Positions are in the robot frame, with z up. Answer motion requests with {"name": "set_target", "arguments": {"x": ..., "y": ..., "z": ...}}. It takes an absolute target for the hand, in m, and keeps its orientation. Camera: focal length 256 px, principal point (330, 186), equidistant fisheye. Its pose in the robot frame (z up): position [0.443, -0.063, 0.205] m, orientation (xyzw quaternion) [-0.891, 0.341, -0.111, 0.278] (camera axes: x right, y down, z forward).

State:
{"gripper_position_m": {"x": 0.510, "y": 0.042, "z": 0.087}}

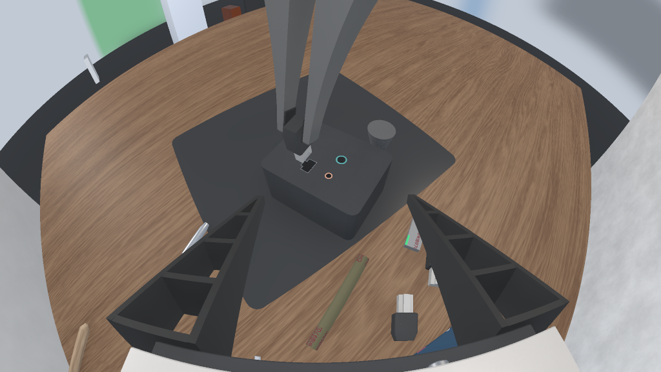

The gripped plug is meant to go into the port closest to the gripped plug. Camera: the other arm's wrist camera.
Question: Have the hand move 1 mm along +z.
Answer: {"name": "set_target", "arguments": {"x": 0.510, "y": 0.042, "z": 0.088}}
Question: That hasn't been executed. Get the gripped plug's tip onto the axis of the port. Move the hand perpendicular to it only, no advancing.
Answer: {"name": "set_target", "arguments": {"x": 0.514, "y": 0.043, "z": 0.087}}
